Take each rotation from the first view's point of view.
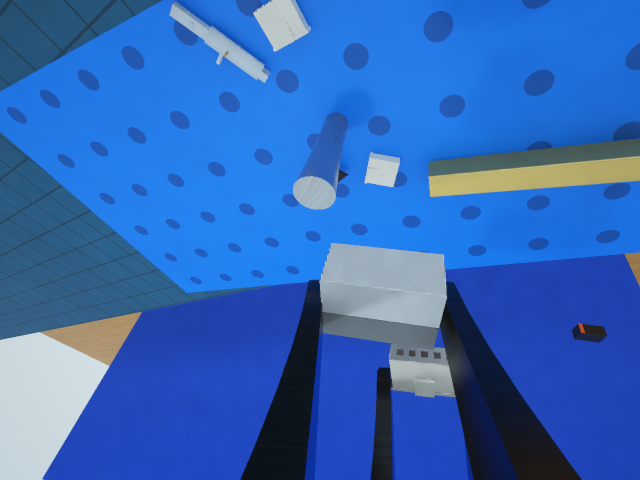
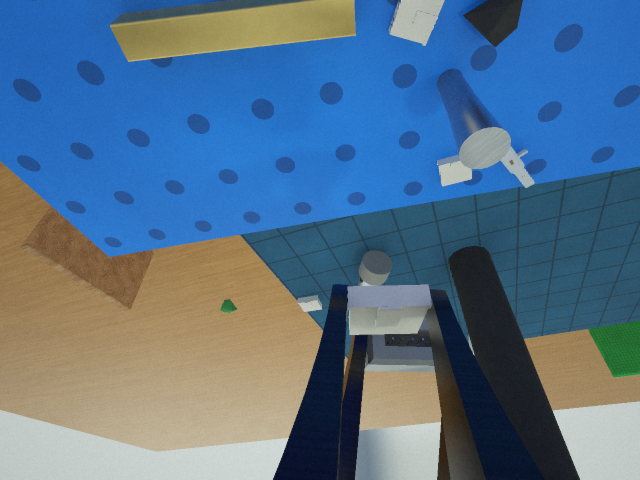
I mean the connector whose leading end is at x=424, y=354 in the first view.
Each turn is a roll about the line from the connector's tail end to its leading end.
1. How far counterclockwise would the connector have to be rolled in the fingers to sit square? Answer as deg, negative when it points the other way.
5
